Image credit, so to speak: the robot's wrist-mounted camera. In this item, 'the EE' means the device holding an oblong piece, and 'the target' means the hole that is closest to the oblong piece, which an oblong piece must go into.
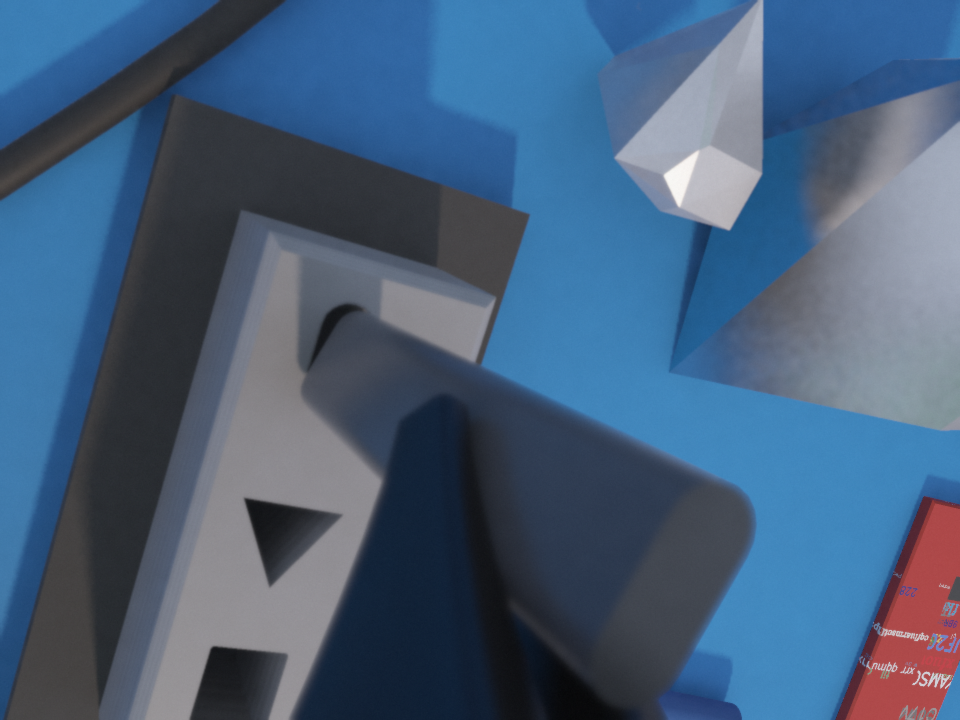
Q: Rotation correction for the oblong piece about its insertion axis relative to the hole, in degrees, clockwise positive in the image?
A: -16.0
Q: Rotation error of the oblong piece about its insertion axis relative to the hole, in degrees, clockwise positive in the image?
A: +16.0
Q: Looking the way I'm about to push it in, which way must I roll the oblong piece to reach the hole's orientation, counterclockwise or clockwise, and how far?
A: Counterclockwise, 16.0°.
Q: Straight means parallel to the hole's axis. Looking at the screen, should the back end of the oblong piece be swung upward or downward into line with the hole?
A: downward
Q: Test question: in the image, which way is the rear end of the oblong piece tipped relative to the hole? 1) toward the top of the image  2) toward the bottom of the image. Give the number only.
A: 1
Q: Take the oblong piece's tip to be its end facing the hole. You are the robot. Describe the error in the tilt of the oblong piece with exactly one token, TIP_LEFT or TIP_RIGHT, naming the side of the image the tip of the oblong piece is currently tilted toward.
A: TIP_LEFT
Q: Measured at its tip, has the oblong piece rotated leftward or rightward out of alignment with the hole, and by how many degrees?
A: Leftward, 1.6°
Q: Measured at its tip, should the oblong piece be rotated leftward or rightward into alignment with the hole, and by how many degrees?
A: Rightward, 1.6°
